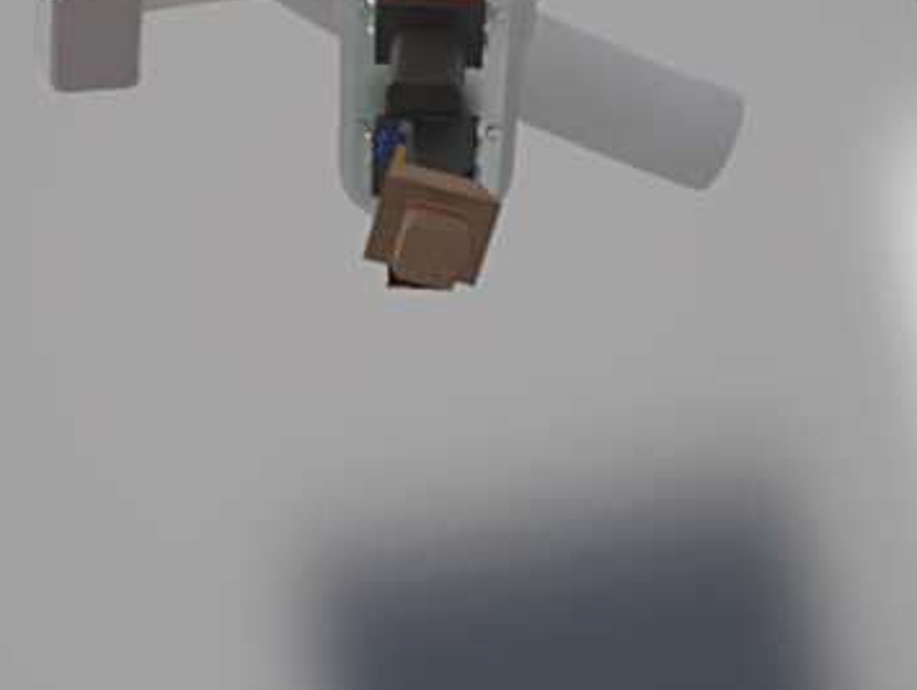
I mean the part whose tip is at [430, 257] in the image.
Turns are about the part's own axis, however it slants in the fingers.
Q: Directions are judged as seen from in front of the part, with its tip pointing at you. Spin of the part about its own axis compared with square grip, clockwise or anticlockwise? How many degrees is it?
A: 13° clockwise
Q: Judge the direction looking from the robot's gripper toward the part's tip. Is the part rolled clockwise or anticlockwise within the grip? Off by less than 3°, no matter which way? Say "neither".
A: Anticlockwise
